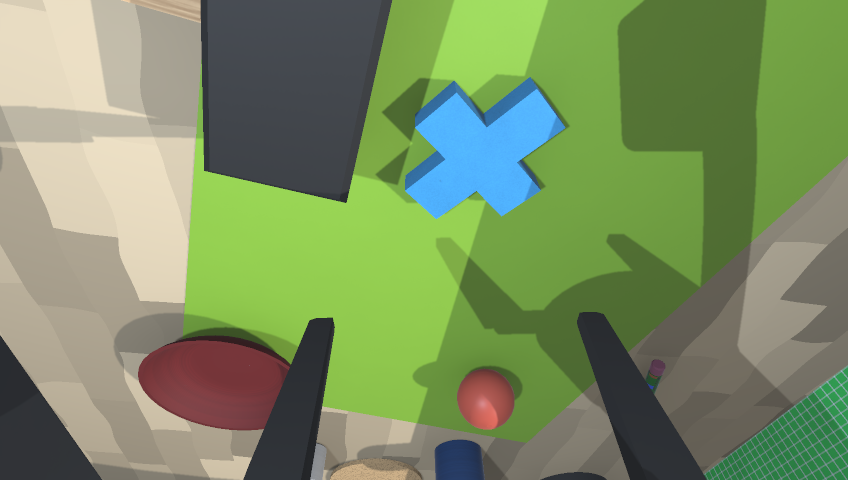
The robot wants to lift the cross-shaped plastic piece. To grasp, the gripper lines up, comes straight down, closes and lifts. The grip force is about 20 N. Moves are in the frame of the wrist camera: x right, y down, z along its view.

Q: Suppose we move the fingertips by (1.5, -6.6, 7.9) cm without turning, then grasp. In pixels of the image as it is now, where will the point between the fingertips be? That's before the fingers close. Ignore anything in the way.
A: (475, 153)

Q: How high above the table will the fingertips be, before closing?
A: 0.7 cm

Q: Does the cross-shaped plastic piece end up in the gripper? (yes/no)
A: yes

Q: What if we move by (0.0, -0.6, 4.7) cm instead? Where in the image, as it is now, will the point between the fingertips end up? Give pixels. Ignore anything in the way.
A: (447, 283)

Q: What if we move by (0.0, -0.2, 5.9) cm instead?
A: (446, 290)
